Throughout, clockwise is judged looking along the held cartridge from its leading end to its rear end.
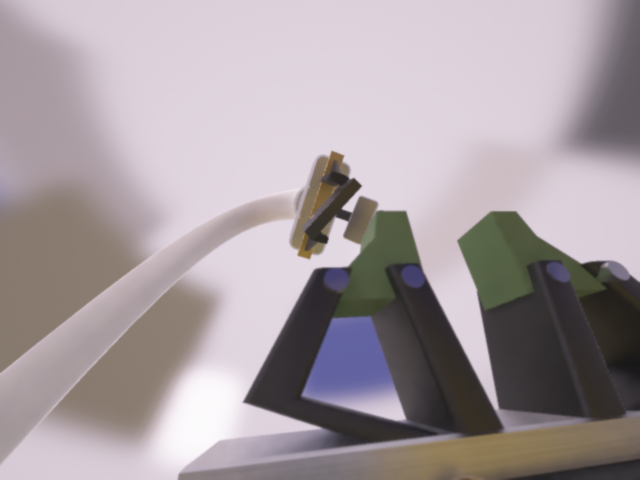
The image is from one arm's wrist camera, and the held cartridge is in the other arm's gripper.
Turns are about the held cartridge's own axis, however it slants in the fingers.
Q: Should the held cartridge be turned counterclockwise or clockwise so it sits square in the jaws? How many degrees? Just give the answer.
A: Counterclockwise, 25 degrees

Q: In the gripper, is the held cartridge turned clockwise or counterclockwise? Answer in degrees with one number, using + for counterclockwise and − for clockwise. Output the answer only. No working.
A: -25
